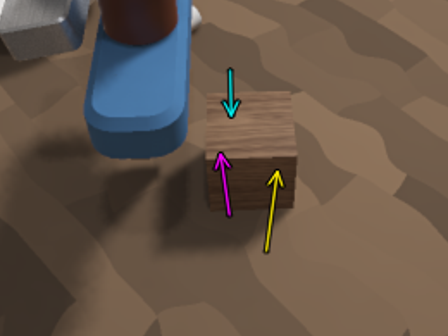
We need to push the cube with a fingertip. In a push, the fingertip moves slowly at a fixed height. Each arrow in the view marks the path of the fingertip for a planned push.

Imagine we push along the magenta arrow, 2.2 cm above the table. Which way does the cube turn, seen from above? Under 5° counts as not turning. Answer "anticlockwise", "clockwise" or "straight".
clockwise
